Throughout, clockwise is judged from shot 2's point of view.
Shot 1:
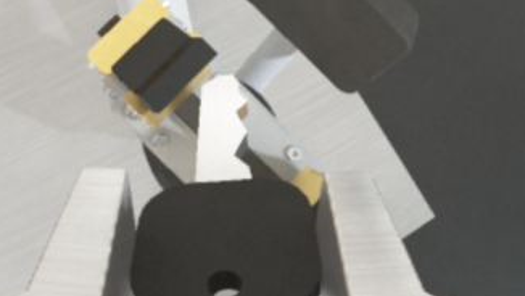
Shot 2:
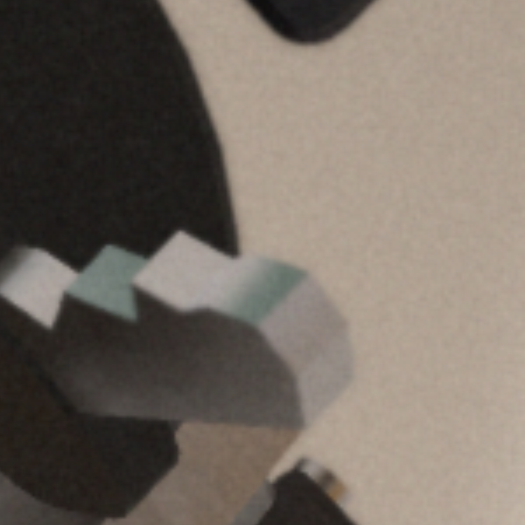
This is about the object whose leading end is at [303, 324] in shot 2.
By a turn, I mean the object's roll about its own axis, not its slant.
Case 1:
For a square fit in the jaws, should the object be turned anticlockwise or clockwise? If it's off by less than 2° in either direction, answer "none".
anticlockwise
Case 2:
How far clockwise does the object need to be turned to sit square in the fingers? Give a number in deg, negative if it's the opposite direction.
-6
